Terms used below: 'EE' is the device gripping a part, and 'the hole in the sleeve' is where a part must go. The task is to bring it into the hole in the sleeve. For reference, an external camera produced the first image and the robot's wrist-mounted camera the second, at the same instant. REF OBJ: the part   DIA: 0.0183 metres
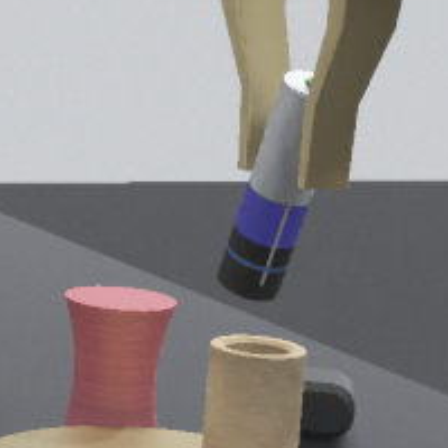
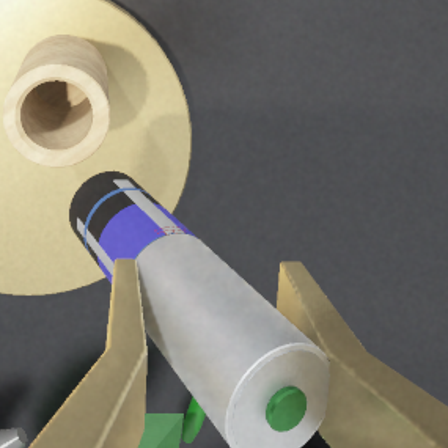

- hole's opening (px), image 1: (258,346)
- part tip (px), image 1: (247,284)
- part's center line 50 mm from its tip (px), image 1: (299,133)
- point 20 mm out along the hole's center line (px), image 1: (264,279)
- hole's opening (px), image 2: (56,117)
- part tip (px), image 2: (105,207)
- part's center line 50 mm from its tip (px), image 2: (223,339)
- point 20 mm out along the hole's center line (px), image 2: (51,145)
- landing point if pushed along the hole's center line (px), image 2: (104,170)
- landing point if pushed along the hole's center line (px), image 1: (241,358)

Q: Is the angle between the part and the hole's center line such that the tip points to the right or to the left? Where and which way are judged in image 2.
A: left

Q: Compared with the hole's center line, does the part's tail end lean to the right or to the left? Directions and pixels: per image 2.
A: right

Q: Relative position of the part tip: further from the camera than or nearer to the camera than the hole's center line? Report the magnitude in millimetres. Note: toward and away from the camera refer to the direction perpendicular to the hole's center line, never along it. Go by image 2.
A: further, 14.0 mm

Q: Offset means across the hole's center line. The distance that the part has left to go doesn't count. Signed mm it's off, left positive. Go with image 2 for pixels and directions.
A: -13.3 mm

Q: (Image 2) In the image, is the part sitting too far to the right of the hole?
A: Yes

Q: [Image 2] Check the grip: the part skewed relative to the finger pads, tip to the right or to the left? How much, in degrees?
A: left, 21°

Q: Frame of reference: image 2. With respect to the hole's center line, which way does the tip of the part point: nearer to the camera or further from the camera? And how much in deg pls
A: further, 2°

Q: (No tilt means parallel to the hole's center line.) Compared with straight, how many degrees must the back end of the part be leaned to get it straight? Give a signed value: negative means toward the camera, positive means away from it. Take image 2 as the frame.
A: +2°
